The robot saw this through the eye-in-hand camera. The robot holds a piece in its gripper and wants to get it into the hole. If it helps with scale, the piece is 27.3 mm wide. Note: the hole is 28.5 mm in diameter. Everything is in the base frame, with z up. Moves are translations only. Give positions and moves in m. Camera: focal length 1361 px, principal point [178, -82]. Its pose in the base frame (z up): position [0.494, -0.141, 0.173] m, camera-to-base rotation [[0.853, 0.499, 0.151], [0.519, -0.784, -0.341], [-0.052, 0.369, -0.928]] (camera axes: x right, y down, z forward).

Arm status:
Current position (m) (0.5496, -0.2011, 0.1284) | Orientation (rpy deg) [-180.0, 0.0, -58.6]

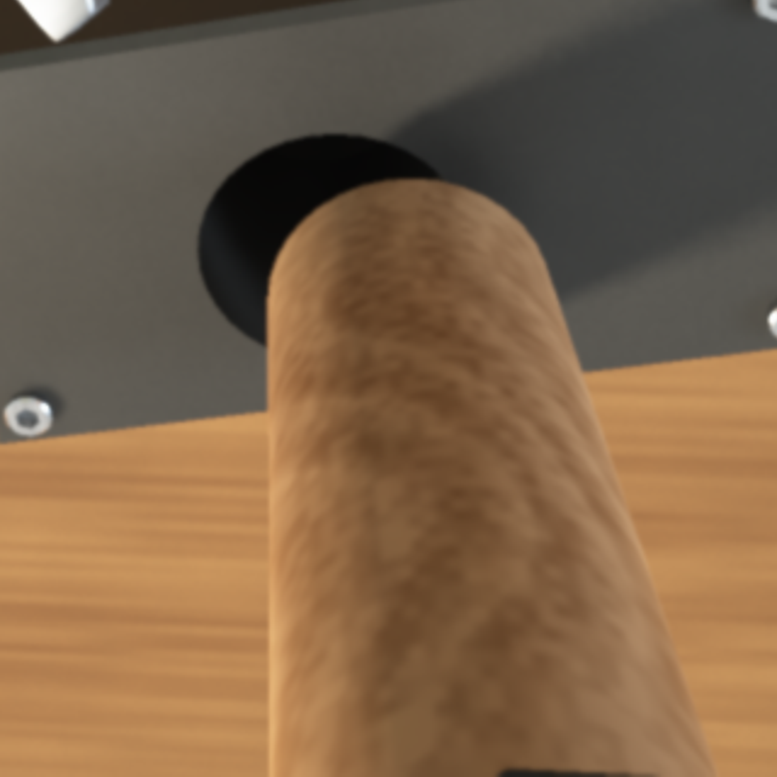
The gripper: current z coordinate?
0.1284 m
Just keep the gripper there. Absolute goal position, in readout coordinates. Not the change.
(0.5496, -0.2011, 0.1284)
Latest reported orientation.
[-180.0, 0.0, -58.6]
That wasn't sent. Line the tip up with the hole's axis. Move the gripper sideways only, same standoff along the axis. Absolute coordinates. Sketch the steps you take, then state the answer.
Now at (0.5496, -0.2011, 0.1284)
Move by (-0.0054, -0.0042, 0.0000)
x: 0.5496 - 0.0054 = 0.5442
y: -0.2011 - 0.0042 = -0.2053
z: 0.1284 + 0.0000 = 0.1284
Answer: (0.5442, -0.2053, 0.1284)
